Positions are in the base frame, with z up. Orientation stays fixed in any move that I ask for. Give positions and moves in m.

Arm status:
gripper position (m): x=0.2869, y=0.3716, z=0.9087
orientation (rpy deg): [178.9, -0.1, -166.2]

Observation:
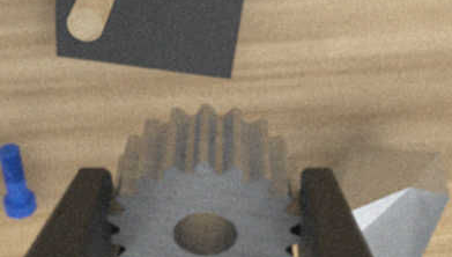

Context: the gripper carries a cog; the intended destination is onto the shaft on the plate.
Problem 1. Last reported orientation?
[178.9, -0.1, -166.2]

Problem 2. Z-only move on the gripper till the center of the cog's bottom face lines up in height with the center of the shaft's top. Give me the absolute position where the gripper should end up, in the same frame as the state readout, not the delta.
x=0.2869, y=0.3716, z=0.8771

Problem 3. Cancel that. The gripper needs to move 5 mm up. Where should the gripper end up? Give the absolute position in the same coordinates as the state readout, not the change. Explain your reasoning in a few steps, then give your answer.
Now at x=0.2869, y=0.3716, z=0.9087
Move by x=0.0000, y=0.0000, z=0.0050
x: 0.2869 + 0.0000 = 0.2869
y: 0.3716 + 0.0000 = 0.3716
z: 0.9087 + 0.0050 = 0.9137
Final answer: x=0.2869, y=0.3716, z=0.9137
